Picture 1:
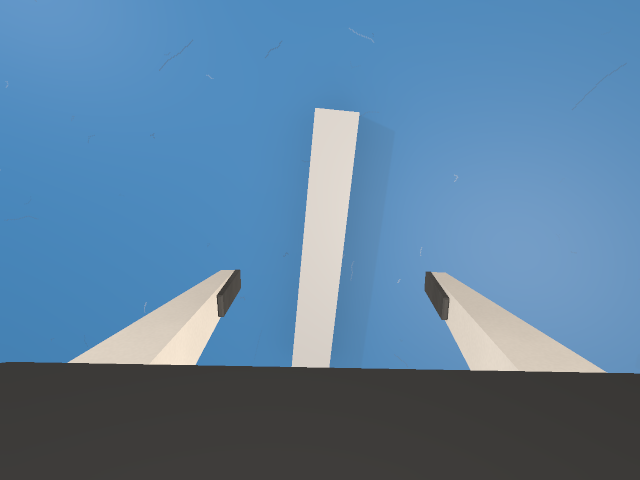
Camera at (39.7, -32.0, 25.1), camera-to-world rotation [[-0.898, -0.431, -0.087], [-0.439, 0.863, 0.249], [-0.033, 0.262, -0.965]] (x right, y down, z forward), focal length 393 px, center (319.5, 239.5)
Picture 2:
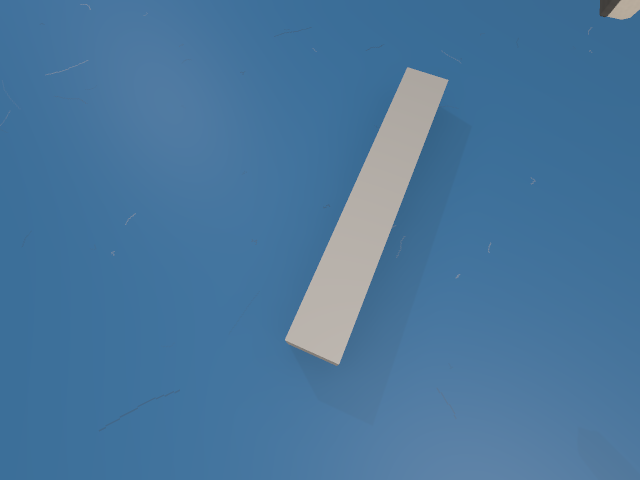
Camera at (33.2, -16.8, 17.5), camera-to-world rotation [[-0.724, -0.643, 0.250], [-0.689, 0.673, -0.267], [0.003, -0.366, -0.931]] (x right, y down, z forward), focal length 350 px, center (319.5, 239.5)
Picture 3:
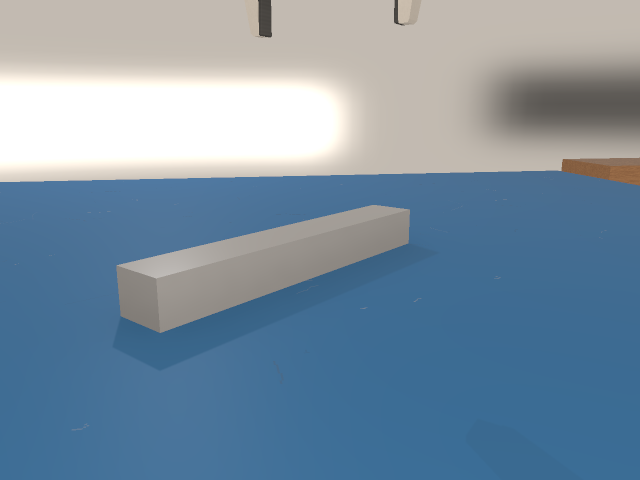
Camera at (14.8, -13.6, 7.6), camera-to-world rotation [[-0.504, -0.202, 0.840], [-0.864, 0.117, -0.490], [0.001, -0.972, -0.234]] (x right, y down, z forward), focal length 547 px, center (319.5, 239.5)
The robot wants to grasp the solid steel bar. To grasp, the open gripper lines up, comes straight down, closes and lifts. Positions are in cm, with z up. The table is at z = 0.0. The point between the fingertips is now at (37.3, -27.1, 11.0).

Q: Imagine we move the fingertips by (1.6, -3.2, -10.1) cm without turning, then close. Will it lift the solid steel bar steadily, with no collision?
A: No.

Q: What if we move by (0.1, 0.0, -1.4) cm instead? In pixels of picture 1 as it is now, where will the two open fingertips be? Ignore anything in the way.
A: (245, 264) and (414, 266)

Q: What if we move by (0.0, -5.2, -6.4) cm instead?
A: (309, 147) and (449, 147)

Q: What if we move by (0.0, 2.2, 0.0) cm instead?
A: (219, 325) and (396, 327)

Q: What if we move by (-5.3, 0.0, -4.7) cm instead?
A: (356, 289) and (495, 291)
